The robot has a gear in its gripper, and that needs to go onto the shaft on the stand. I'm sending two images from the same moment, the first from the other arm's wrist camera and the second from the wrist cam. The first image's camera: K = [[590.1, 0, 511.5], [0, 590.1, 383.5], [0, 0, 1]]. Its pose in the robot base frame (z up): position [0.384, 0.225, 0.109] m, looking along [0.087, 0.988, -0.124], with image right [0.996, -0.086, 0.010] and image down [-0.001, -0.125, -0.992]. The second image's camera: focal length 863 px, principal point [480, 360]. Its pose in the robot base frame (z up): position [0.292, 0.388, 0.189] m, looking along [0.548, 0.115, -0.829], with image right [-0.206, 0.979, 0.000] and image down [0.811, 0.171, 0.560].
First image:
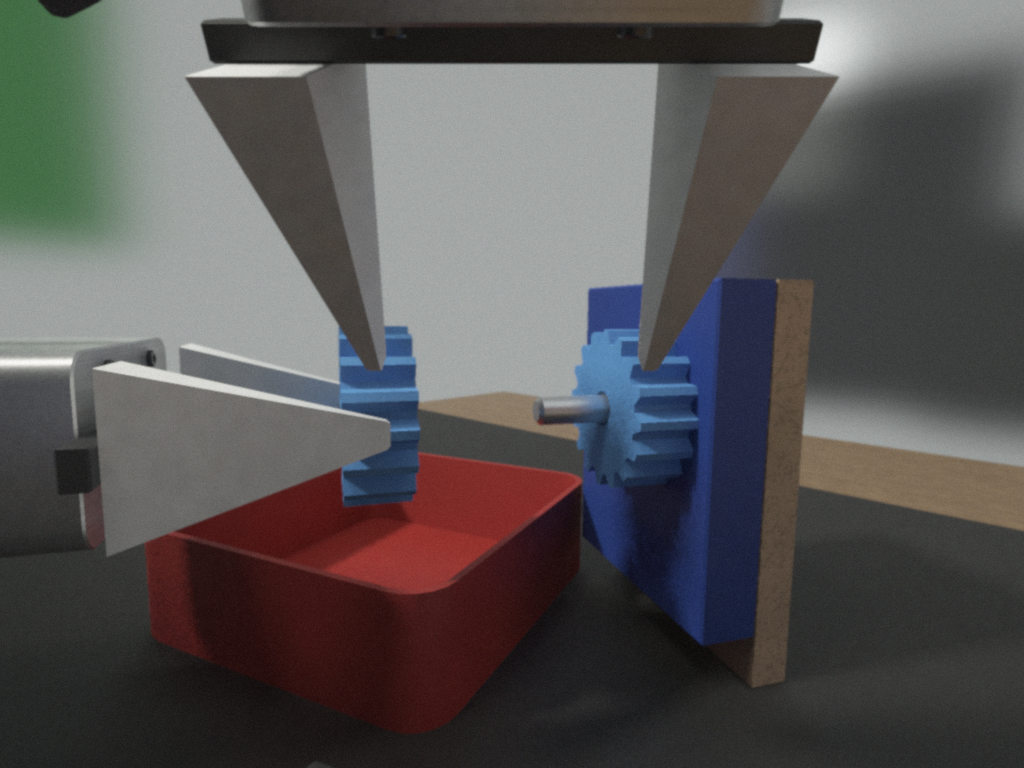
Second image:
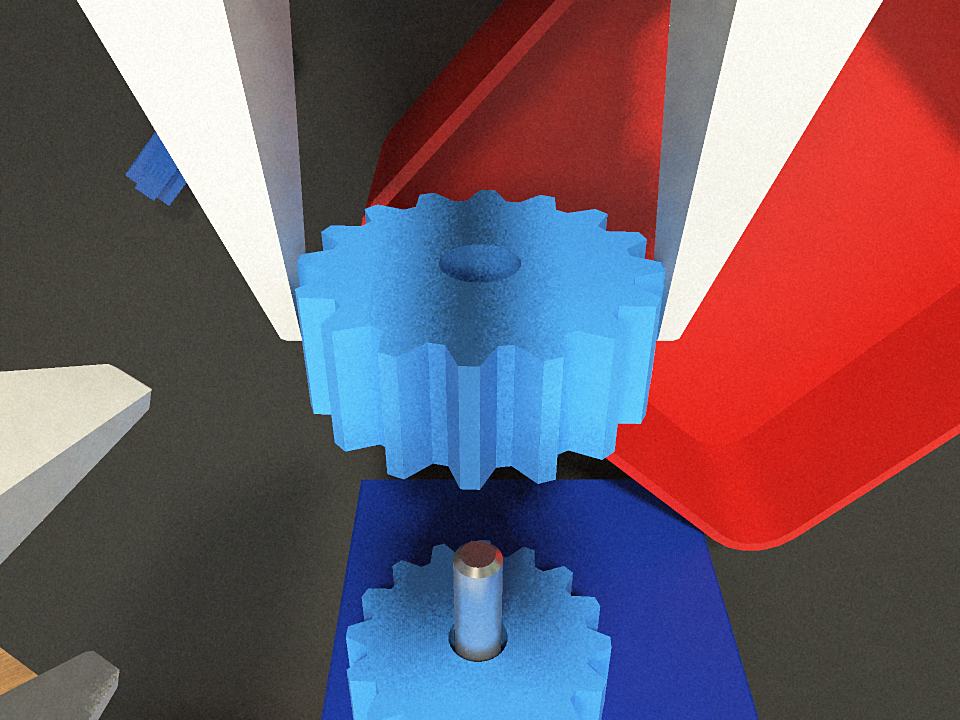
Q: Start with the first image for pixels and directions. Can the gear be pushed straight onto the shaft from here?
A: Not yet. Move the gear 1 mm down in the image. Then guide it straight on.
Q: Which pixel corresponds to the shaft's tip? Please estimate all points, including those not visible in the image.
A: [535, 411]
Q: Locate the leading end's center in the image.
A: [407, 413]
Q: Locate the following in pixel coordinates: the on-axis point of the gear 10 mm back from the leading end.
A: [374, 414]
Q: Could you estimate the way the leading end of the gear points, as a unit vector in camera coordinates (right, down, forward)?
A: [0.96, -0.03, 0.29]
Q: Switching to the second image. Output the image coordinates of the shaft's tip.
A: [477, 554]
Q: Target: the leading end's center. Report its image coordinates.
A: [479, 374]
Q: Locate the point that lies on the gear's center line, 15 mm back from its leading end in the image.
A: [479, 290]
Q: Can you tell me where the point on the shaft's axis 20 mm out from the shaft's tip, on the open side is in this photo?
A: [477, 472]
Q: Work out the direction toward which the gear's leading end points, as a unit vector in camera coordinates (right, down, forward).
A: [0.00, 0.83, 0.56]
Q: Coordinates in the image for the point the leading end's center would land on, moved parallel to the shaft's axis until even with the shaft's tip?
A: [479, 558]
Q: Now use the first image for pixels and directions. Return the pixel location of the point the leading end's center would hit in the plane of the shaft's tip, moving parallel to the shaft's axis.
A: [535, 408]
